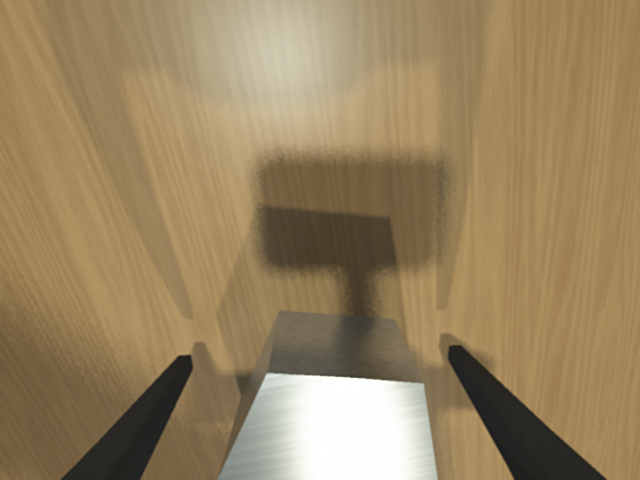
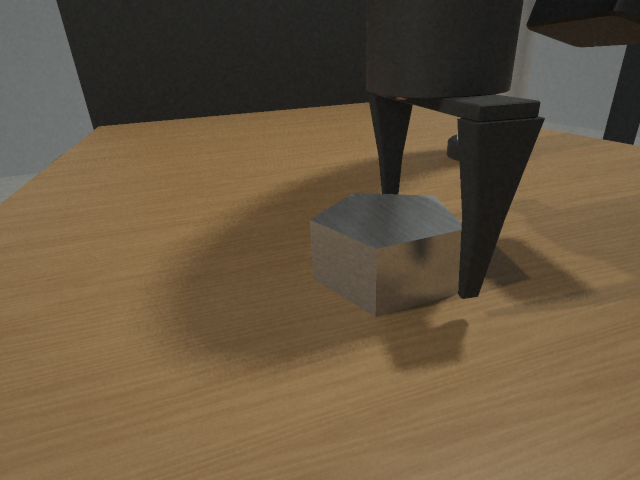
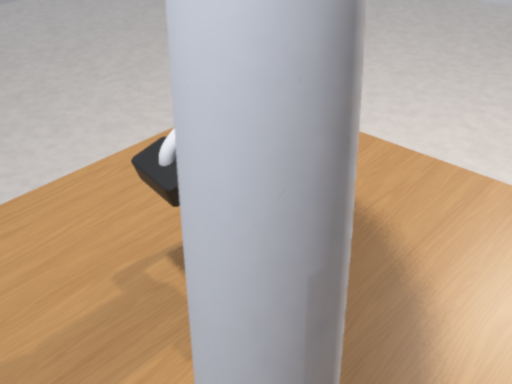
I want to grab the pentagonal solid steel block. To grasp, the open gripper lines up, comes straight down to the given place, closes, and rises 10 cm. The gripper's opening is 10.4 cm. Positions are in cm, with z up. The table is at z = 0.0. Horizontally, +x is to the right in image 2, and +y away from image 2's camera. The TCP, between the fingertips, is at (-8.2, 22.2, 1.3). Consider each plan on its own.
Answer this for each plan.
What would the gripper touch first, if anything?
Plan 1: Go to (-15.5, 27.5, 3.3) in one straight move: The pentagonal solid steel block
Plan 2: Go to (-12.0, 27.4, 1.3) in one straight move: The pentagonal solid steel block
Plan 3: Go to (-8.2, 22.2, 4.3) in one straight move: Nothing
